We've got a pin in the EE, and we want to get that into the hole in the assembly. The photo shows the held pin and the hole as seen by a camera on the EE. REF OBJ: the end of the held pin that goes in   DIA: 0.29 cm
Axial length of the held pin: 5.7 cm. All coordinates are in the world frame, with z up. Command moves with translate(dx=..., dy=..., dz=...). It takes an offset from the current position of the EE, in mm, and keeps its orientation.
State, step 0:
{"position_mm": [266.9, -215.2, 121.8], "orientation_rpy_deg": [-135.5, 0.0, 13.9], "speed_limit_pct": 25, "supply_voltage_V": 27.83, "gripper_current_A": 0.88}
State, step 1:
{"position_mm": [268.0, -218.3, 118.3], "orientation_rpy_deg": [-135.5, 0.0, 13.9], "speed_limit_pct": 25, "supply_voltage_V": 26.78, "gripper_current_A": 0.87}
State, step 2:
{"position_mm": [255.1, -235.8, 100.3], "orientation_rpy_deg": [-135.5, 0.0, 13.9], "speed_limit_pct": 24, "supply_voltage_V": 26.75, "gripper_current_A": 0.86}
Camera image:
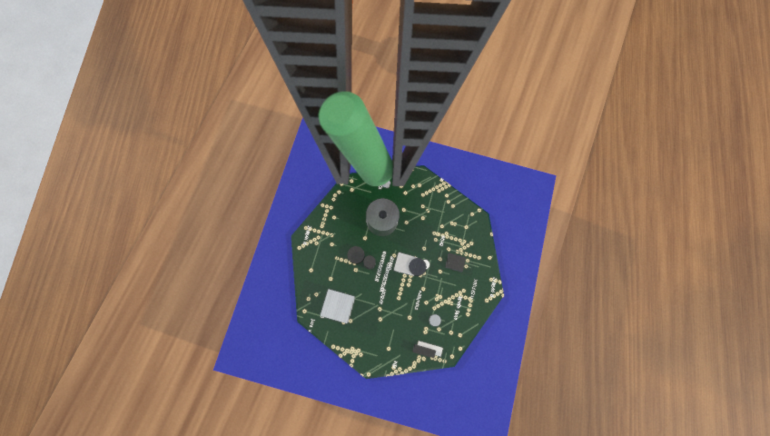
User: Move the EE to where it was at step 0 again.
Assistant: translate(dx=11.8, dy=20.6, dz=21.5)
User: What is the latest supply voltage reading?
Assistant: 26.75 V
